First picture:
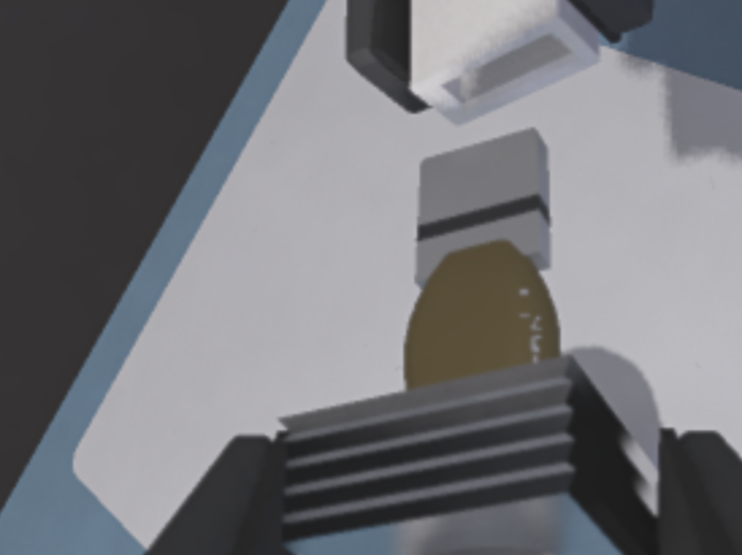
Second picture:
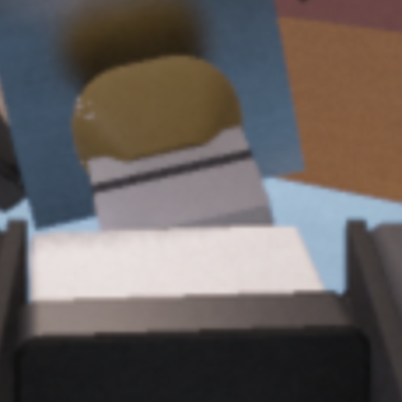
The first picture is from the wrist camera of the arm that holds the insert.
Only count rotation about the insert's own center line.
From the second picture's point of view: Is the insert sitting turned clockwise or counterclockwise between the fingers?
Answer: Clockwise
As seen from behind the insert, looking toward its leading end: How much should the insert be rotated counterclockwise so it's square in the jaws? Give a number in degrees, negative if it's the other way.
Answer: -25
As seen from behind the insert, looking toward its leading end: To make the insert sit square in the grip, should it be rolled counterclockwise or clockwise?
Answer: Clockwise
